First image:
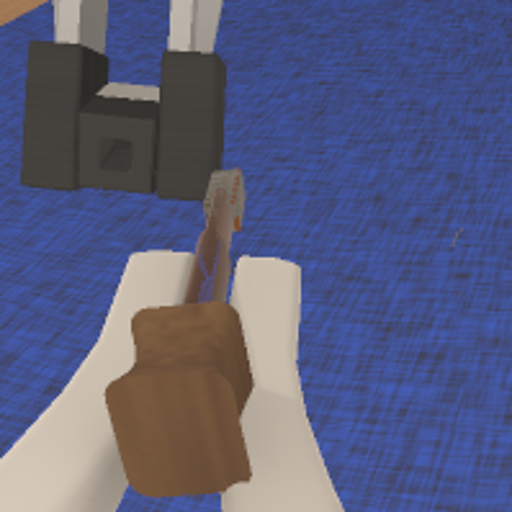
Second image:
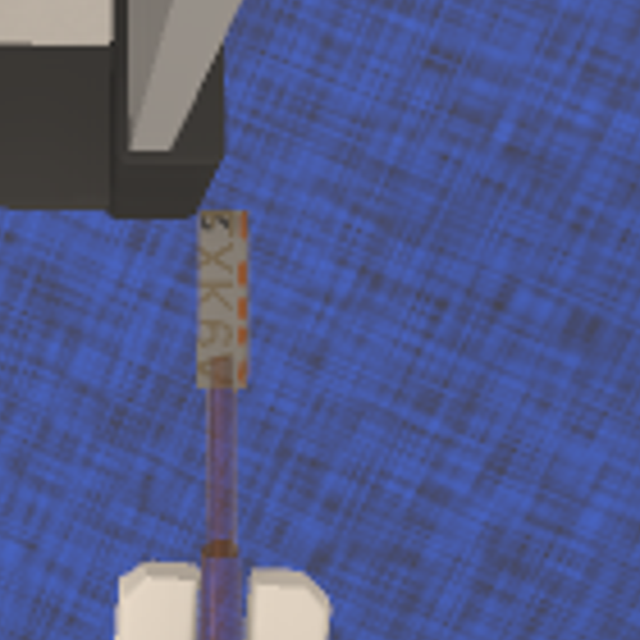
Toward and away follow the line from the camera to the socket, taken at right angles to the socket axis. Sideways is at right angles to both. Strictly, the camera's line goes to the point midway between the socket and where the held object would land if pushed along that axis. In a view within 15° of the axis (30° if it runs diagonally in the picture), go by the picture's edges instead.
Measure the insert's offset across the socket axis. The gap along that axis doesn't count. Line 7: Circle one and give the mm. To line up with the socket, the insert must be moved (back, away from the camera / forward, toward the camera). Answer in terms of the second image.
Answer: Forward, toward the camera, 4.3 mm
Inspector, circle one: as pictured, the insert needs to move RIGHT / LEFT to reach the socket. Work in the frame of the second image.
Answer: Left
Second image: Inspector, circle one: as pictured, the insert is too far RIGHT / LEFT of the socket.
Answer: Right
